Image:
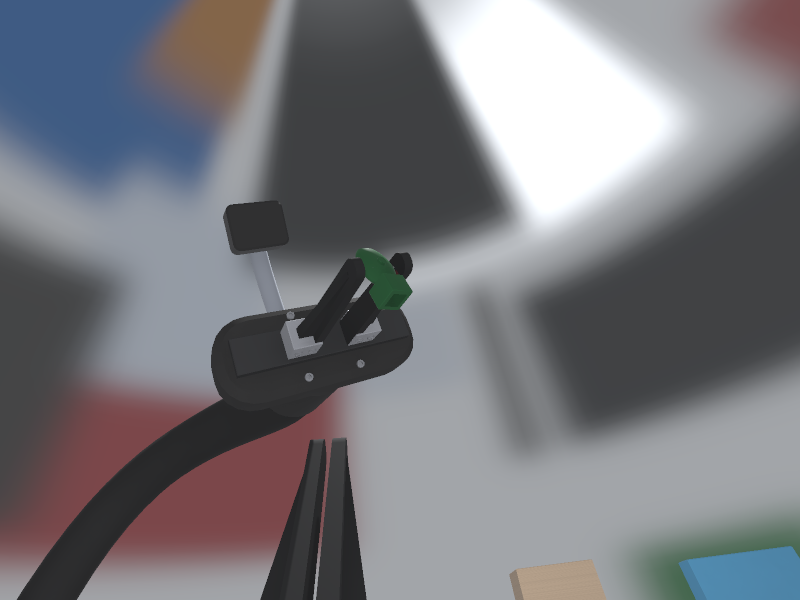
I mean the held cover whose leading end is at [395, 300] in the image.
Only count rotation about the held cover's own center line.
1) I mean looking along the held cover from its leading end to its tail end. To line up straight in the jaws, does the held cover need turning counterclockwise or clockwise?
counterclockwise
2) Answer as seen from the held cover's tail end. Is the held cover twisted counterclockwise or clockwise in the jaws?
counterclockwise
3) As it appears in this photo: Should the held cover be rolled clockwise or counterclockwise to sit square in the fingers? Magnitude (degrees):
17° counterclockwise
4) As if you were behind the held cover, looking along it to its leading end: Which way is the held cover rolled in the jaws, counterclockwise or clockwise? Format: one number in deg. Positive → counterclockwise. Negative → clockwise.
17
